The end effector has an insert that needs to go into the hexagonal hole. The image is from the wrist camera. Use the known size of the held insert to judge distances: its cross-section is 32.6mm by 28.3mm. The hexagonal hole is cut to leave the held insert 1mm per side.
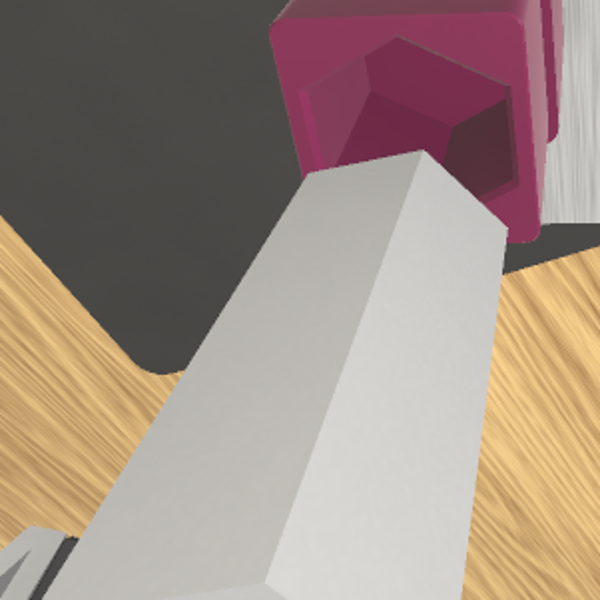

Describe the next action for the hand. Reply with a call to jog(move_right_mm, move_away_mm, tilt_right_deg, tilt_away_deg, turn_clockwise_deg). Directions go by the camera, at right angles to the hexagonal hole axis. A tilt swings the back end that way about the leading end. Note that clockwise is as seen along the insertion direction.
jog(-2.7, -6.8, 1, 9, -20)

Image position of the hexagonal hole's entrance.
(411, 139)

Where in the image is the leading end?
(395, 249)

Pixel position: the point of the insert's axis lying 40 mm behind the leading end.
(304, 507)

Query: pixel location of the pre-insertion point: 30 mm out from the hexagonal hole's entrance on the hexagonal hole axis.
(361, 286)

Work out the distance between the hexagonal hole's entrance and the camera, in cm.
12.6 cm

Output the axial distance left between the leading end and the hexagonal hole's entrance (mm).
16 mm

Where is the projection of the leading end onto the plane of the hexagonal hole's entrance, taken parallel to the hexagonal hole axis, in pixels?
(417, 177)

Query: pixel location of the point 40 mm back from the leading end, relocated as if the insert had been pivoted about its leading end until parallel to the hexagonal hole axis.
(301, 551)

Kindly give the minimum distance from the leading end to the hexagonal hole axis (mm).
7 mm
